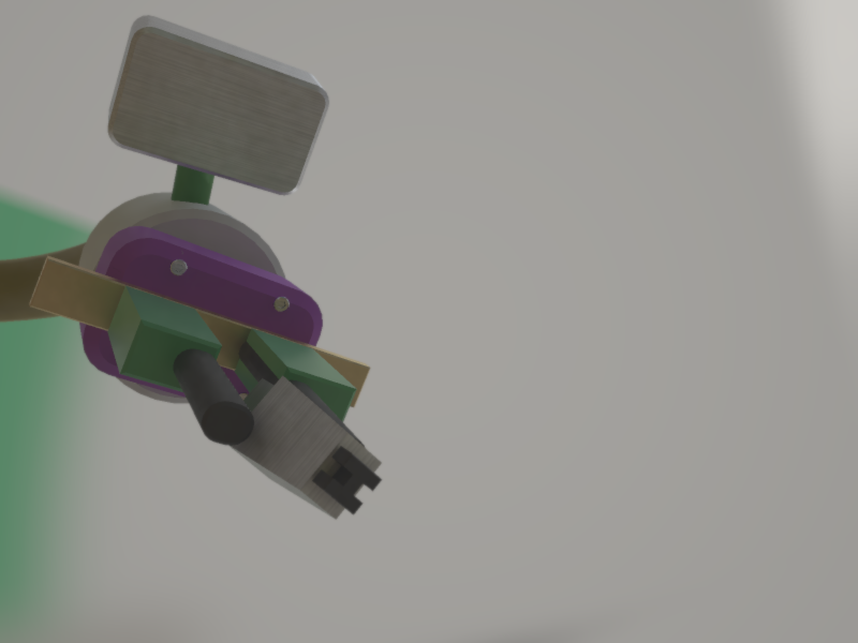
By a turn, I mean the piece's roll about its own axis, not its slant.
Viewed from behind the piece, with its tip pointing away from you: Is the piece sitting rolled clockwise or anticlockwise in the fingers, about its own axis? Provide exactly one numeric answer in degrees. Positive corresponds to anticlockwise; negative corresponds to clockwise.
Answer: 22
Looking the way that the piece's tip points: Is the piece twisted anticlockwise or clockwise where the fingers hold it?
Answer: Anticlockwise
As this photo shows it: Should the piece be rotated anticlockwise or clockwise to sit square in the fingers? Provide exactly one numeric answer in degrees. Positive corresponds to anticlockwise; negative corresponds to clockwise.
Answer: 22
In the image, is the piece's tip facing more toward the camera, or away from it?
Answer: Toward
